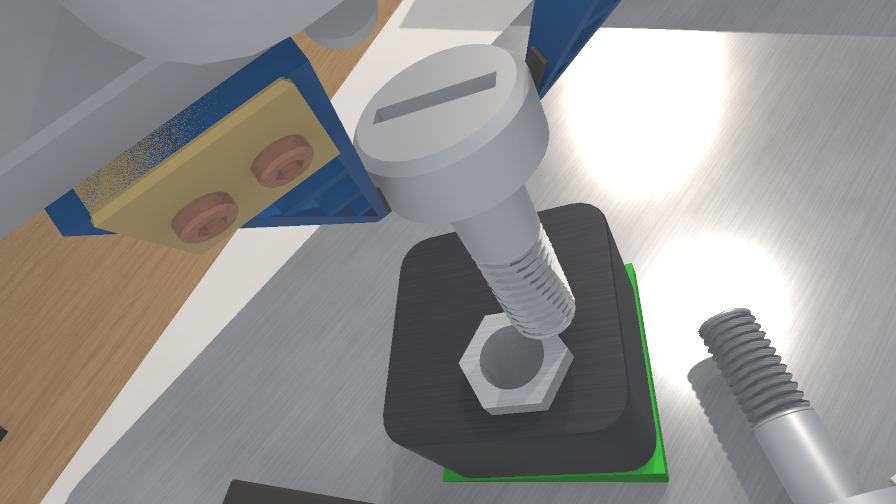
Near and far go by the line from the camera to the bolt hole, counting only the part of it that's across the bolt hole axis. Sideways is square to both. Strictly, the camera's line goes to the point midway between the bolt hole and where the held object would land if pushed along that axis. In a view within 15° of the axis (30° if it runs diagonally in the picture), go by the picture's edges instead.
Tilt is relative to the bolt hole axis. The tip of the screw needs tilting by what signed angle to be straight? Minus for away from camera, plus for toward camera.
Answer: -3°
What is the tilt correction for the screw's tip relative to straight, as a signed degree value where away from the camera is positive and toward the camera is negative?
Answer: +3°
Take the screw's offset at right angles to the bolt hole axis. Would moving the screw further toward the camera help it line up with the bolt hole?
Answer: Yes
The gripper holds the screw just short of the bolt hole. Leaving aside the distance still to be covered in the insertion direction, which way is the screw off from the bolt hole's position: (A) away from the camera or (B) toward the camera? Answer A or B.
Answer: A
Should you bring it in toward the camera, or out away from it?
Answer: In toward the camera
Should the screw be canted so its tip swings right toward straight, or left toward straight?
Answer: Right
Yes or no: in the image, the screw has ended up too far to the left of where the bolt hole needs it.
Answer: No
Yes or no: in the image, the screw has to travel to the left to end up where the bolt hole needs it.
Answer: Yes
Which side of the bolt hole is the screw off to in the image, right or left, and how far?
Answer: Right, 16.0 mm
